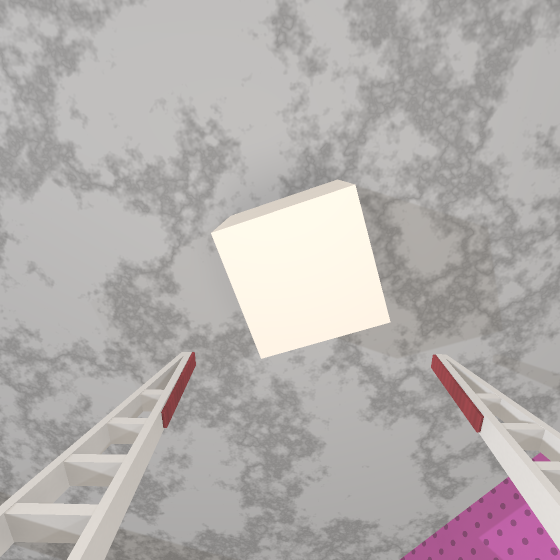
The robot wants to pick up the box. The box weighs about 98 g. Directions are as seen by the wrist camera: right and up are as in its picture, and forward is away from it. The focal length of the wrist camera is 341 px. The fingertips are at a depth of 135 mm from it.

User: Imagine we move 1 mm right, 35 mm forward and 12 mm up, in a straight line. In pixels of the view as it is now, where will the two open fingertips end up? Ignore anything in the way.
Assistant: (214, 318) and (401, 320)

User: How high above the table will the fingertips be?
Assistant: 85 mm

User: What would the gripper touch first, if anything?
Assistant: Nothing
